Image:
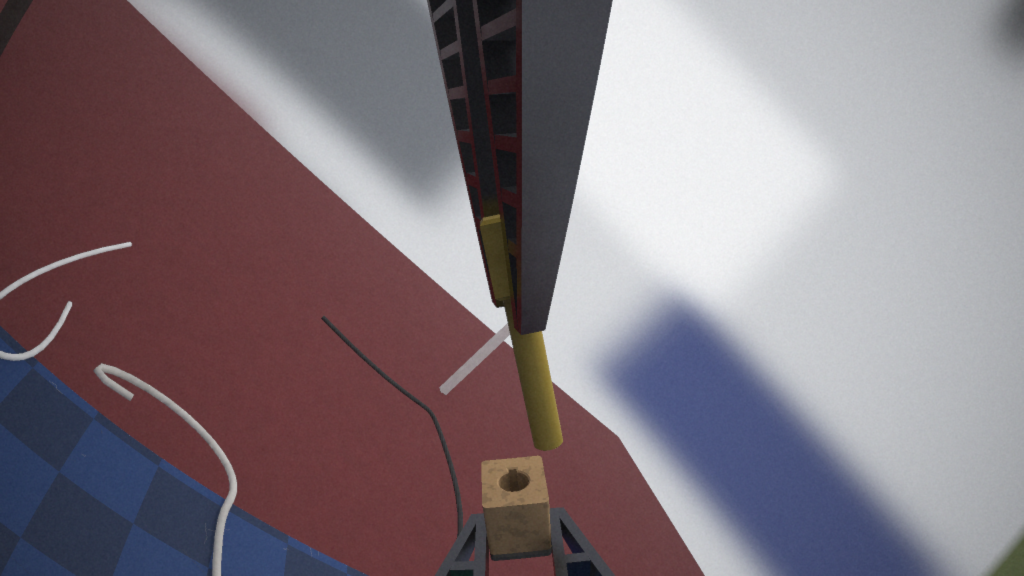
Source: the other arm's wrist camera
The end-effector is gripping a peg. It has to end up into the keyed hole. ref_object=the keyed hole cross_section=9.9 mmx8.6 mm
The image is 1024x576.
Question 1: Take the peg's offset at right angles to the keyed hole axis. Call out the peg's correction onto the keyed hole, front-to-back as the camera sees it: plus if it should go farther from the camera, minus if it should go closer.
-6 mm
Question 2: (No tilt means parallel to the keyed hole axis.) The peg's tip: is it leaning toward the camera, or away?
toward
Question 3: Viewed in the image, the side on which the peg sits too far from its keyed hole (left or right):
Right
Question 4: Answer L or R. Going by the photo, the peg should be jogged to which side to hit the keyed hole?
L
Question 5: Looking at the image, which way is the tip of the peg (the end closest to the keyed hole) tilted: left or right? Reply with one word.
right
